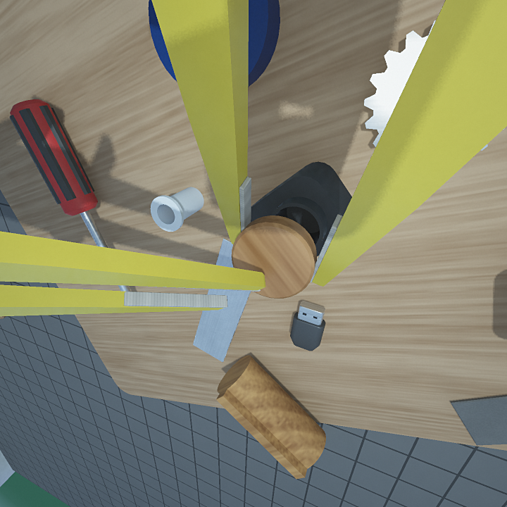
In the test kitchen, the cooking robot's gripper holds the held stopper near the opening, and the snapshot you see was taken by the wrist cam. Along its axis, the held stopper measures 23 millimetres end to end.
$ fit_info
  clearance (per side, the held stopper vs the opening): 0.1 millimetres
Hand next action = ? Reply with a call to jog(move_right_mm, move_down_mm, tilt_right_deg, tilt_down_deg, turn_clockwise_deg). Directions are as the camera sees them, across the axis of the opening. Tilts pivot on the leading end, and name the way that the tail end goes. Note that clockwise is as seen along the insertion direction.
jog(1.5, 0.5, -6, 2, 0)

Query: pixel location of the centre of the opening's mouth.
[294, 230]

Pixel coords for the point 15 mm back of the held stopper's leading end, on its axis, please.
[276, 253]

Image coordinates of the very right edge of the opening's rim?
[319, 234]

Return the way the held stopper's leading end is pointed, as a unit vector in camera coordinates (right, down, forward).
[0.29, -0.43, 0.85]

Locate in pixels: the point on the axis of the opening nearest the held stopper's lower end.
[288, 239]

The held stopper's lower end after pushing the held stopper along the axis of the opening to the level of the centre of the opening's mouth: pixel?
[291, 228]

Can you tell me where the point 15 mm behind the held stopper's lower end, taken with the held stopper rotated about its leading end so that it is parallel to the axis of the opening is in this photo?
[272, 254]
